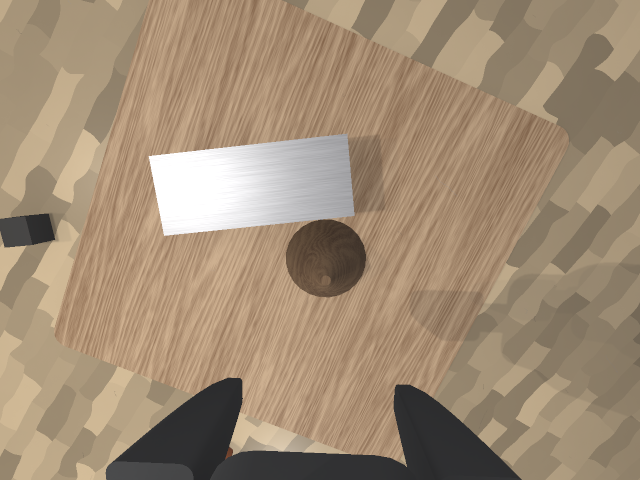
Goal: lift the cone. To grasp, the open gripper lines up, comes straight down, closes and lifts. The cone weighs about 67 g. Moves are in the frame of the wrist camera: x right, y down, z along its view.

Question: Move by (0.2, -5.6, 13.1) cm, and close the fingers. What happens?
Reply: The fingers miss it, and close on air.
